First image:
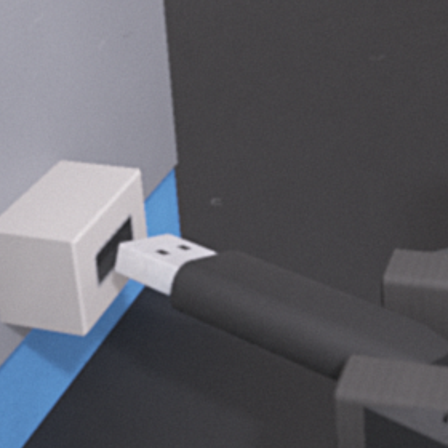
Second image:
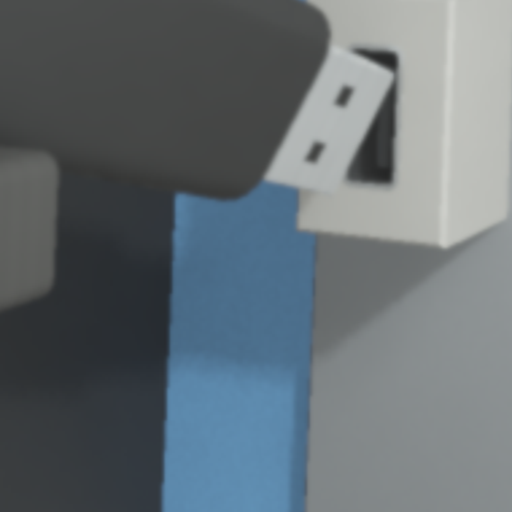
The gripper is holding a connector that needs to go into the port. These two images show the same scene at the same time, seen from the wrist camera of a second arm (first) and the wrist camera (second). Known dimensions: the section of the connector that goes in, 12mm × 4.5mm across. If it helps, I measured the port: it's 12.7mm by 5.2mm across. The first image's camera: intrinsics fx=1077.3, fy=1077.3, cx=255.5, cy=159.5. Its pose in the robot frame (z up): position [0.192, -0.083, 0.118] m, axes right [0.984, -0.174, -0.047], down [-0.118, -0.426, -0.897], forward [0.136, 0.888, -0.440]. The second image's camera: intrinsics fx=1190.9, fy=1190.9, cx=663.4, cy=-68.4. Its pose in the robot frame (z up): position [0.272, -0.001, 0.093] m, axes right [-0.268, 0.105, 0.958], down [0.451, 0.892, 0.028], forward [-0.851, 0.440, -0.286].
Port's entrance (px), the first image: (114, 249)
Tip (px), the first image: (141, 252)
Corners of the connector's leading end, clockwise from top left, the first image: (118, 243), (168, 233), (163, 260), (113, 271)
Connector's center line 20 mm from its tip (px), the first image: (248, 296)
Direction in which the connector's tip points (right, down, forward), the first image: [-0.82, -0.27, 0.51]
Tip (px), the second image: (347, 125)
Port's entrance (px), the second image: (372, 116)
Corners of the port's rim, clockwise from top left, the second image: (350, 48), (399, 51), (393, 185), (345, 181)
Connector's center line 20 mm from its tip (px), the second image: (201, 79)
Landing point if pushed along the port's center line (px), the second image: (372, 119)
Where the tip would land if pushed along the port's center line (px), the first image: (115, 248)

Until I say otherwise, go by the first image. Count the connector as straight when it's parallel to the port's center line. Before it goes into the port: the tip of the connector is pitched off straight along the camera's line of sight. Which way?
Away from the lens

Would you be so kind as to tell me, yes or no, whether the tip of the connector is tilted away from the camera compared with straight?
Yes

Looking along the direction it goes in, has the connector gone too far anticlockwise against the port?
No

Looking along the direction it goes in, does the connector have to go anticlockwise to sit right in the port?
Yes

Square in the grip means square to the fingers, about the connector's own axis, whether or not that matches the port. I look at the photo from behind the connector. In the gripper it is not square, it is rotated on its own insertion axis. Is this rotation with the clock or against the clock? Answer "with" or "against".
with

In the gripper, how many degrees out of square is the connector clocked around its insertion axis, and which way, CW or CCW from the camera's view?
19° CW

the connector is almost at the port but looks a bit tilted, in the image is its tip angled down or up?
its tip is angled up.

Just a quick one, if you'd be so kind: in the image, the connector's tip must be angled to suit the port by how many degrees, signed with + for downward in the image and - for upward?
+12°

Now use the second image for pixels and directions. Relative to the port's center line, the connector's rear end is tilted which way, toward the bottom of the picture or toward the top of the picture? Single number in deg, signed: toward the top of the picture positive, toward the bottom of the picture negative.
17

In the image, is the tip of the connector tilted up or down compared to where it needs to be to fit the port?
down
